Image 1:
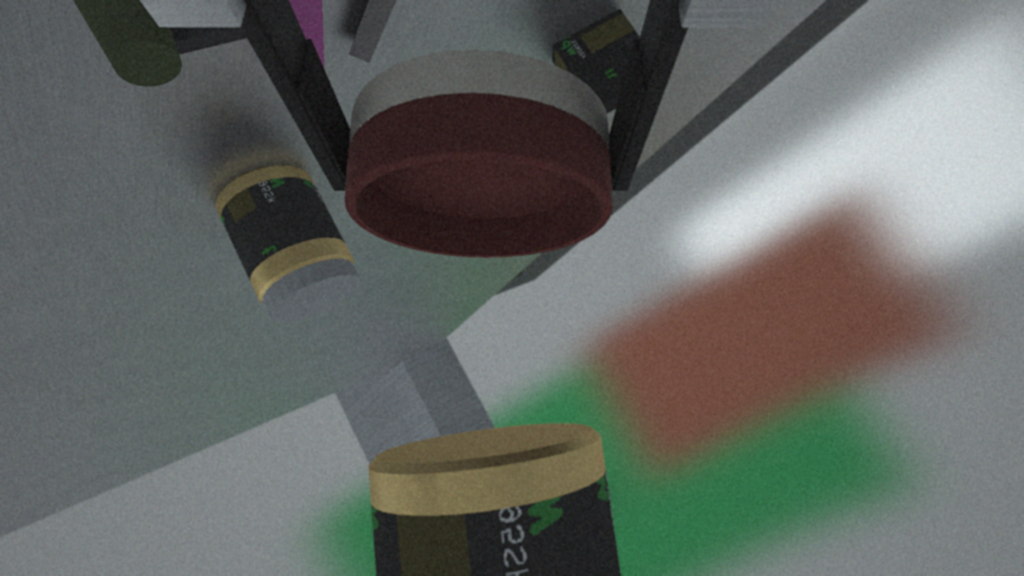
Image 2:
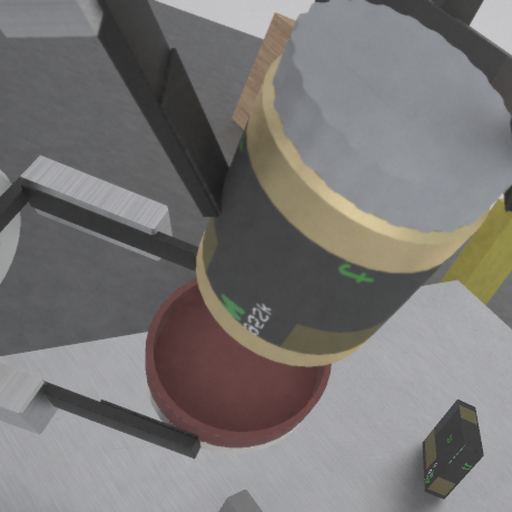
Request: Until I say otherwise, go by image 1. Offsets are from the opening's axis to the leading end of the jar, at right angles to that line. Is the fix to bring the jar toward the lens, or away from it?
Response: Toward the lens, 6.3 mm.

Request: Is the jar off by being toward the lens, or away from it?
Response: Away from the lens, 6.3 mm.

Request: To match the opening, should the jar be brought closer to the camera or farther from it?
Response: Closer

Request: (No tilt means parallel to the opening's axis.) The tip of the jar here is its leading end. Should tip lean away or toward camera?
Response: away

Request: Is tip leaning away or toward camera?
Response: toward

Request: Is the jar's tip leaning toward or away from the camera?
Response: It's leaning toward the camera.

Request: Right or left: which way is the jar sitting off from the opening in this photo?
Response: right

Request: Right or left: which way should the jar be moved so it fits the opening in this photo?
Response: left

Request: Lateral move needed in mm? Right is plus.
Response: -2.3 mm

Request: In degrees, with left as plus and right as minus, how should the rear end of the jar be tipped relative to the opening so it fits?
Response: +7°

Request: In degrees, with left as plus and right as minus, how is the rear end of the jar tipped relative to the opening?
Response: -7°

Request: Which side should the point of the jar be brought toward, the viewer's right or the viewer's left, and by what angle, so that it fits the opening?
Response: The viewer's right, 7°
